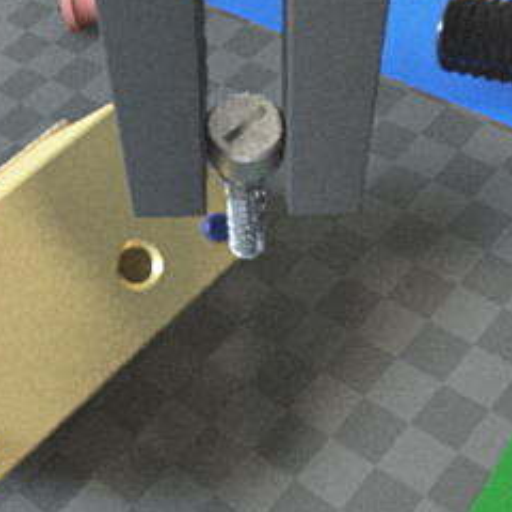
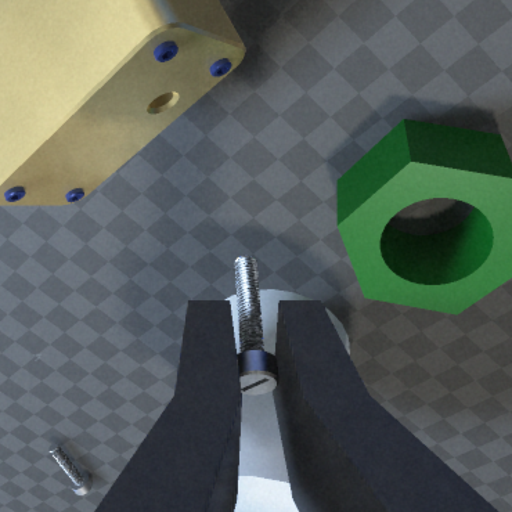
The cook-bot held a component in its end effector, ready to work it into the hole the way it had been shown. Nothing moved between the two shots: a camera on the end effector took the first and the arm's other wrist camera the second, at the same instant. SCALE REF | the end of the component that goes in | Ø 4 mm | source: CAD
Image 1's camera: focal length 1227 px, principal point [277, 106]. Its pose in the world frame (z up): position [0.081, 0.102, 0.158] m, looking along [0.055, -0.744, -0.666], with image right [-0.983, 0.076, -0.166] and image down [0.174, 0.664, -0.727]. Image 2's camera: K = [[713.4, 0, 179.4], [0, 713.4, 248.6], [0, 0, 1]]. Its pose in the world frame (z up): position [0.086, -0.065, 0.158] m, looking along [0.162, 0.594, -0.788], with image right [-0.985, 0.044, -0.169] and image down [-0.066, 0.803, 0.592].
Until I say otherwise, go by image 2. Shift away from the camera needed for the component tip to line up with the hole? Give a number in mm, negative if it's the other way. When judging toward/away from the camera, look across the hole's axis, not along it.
0.0

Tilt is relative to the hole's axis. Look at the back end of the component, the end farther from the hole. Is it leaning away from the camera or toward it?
Toward it

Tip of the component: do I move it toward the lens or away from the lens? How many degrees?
Toward the lens, 28°

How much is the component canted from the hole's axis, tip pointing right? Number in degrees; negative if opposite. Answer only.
18

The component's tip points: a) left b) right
b
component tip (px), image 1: [247, 242]
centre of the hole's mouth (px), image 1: [138, 264]
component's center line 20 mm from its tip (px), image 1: [245, 147]
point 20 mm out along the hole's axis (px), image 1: [197, 252]
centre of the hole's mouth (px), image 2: [163, 103]
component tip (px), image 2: [245, 261]
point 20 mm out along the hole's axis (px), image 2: [210, 193]
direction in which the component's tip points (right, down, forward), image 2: [0.00, -0.78, 0.63]
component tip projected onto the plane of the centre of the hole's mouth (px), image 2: [162, 103]
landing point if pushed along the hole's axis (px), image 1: [137, 264]

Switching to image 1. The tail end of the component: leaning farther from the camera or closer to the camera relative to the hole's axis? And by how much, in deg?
closer, 21 deg
